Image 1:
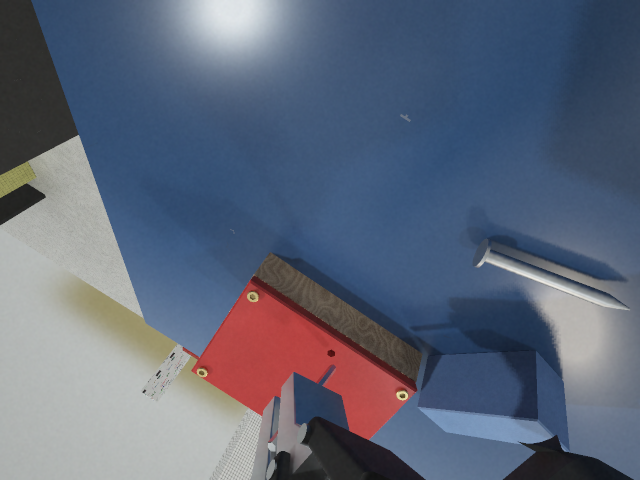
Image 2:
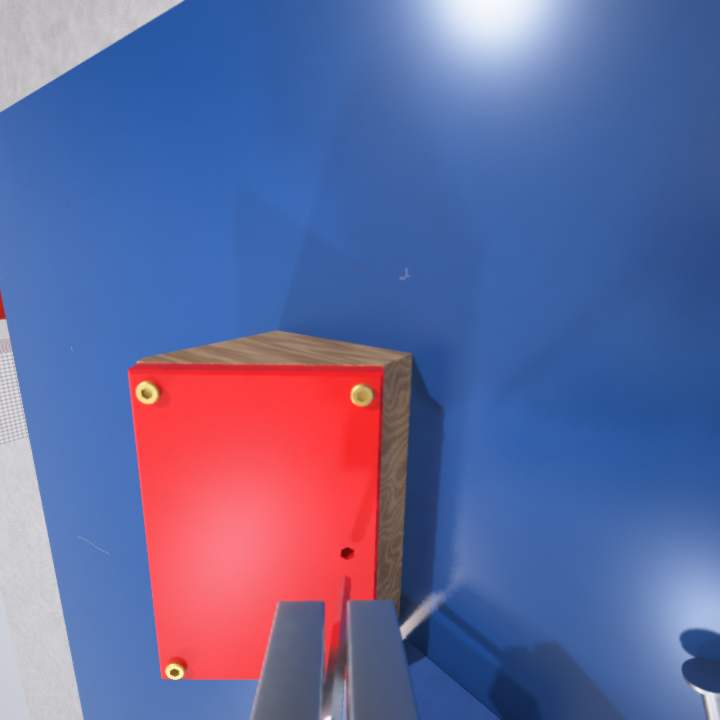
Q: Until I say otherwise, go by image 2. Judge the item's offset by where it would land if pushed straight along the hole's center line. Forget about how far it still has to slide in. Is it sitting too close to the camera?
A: No
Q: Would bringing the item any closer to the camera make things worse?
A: No
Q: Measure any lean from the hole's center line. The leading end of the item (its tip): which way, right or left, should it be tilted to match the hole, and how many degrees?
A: Left, 2°
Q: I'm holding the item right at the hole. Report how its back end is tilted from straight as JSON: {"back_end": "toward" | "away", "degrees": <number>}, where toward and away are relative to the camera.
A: {"back_end": "toward", "degrees": 20}
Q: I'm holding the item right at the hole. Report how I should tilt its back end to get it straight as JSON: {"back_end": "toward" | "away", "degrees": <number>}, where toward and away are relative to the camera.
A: {"back_end": "away", "degrees": 20}
